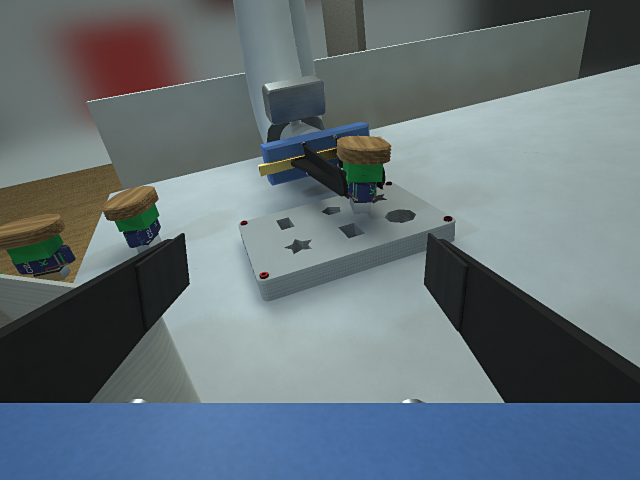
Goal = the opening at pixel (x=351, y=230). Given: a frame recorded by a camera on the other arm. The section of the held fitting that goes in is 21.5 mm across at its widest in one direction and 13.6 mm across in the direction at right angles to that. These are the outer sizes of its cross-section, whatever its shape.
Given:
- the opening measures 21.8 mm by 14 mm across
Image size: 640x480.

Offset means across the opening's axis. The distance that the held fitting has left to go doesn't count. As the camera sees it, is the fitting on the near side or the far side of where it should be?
the far side
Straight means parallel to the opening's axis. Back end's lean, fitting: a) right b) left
a
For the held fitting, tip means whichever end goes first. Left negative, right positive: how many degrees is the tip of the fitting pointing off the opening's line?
-8°
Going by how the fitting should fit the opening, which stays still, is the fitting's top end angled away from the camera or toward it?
The top end is angled 4 degrees away from the camera.
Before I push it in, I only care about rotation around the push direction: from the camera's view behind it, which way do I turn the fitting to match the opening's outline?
Counterclockwise
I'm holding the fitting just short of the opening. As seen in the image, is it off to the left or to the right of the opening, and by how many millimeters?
To the right, 9 mm
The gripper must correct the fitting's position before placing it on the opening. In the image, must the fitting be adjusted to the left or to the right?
To the left
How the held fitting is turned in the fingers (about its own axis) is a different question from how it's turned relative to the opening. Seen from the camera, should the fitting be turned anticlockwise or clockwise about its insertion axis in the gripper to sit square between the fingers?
Anticlockwise
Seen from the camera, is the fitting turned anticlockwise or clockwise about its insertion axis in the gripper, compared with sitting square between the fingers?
Clockwise
